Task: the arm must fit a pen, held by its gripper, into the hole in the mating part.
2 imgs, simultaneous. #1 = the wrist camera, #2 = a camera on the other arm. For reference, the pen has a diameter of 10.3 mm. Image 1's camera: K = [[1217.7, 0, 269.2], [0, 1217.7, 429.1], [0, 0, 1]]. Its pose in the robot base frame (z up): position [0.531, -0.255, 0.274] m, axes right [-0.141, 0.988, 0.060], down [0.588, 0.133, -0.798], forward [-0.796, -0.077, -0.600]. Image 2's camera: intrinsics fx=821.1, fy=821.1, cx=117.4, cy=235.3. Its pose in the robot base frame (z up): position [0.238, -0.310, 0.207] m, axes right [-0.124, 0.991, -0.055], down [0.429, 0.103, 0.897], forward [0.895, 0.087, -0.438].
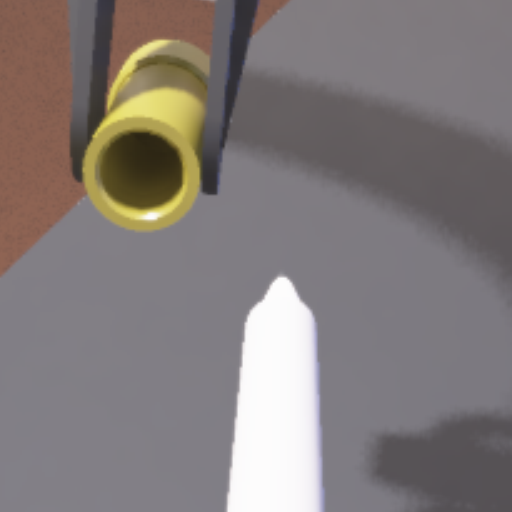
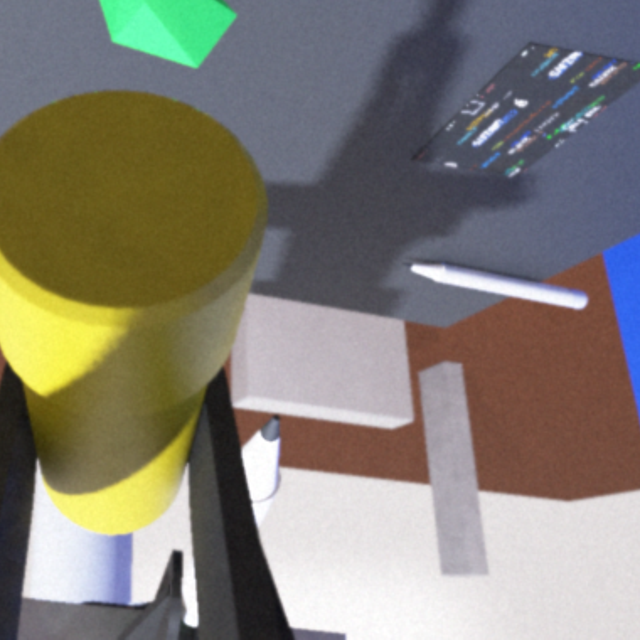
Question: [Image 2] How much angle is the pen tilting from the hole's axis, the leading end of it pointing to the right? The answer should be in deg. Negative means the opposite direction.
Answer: 0
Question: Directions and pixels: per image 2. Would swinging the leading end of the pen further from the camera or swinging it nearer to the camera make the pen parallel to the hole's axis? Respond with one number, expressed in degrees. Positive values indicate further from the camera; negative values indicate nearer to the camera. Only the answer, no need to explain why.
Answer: -1
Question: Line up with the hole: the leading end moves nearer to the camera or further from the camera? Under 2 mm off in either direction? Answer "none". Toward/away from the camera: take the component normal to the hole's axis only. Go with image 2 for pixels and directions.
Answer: nearer
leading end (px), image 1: (282, 273)
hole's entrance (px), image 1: (141, 175)
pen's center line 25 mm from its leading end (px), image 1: (280, 331)
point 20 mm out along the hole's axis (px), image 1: (127, 213)
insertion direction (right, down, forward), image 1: [0.01, -0.47, 0.88]
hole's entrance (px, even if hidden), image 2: (112, 459)
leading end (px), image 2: (276, 417)
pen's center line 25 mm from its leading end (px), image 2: (251, 475)
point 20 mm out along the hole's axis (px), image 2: (111, 504)
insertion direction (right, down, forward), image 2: [0.01, -0.57, -0.82]
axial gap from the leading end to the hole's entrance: 10.6 mm
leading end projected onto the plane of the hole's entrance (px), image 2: (289, 388)
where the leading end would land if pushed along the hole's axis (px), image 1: (282, 251)
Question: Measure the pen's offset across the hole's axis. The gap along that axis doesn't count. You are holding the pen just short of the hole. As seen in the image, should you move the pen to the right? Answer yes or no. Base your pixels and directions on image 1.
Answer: No
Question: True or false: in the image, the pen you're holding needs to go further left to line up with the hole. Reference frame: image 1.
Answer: True
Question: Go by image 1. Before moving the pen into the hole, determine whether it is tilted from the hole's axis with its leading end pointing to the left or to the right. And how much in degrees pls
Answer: right, 1 degree
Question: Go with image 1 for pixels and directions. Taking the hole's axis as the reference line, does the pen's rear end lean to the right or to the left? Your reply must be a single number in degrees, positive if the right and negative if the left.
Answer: -1
